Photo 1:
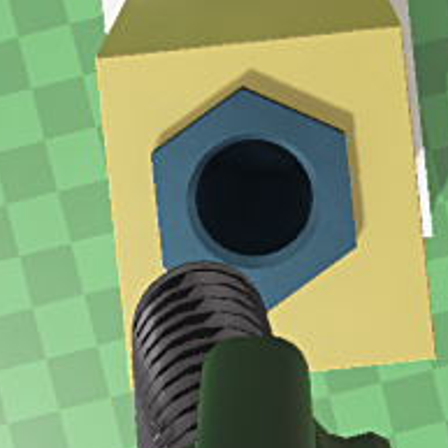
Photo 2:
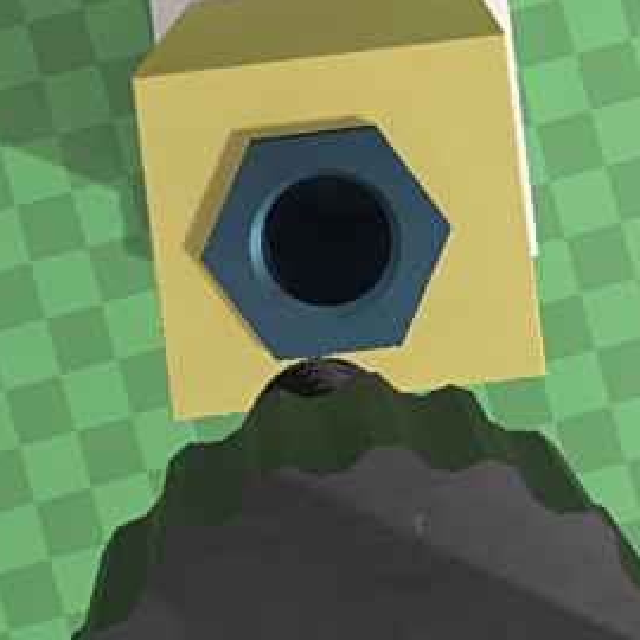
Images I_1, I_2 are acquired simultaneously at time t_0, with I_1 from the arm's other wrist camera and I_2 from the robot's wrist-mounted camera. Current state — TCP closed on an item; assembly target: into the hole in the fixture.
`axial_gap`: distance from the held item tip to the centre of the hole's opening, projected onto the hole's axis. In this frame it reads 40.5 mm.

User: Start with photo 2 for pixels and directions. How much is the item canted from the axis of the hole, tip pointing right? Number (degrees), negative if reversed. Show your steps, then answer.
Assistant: Tip at (321, 437)
30 mm back along its center line: (342, 559)
If it were straight, that would be at (313, 612)
The difference has a component of 26.4 px right
At about 10.14 px/mm, that's 26.4 / 10.14 = 2.6 mm
Its tail end leans asin(2.6 / 30) = 5° that way, so its tip points left
So: -5
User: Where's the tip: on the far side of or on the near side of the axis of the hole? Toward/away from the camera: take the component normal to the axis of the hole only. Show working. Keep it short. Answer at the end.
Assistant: Photo 2: tip at (321, 437), hole at (326, 244)
Photo 1: tip at (198, 321), hole at (254, 201)
Let g be the gap along the axis, d the offset away from photo 2's camera, and s the offset to the right in photo 2
s ≈ 0.7 mm
In photo 2 it looks 22.3 mm out along the axis: 0.37 g + 0.93 d = 22.3
In photo 1 it looks 16.1 mm out along the axis: 0.39 g - 0.05 d + 0.92 s = 16.1
Solving: g = 40.6 mm, d = 7.8 mm
So: far side
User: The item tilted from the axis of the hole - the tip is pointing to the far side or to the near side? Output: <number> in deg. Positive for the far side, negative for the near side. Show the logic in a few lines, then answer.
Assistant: Tip at (321, 437)
30 mm back along its center line: (342, 559)
If it were straight, that would be at (313, 612)
The difference has a component of 50.5 px to the near side
At about 10.19 px/mm, that's 50.5 / 10.19 = 5.0 mm
Its tail end leans asin(5.0 / 30) = 10° that way, so its tip points to the far side
So: 10
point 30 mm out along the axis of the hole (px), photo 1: (253, 284)
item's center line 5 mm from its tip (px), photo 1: (202, 344)
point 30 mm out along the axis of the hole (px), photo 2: (321, 334)
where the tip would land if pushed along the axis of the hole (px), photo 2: (328, 293)
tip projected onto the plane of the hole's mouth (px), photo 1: (211, 202)
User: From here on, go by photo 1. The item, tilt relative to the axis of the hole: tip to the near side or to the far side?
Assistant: near side
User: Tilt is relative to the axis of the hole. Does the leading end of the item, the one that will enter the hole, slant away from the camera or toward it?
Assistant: toward
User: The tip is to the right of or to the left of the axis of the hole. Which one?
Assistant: left
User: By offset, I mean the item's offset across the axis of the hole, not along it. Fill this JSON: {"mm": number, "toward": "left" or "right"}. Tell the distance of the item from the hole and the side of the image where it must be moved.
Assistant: {"mm": 7.8, "toward": "right"}
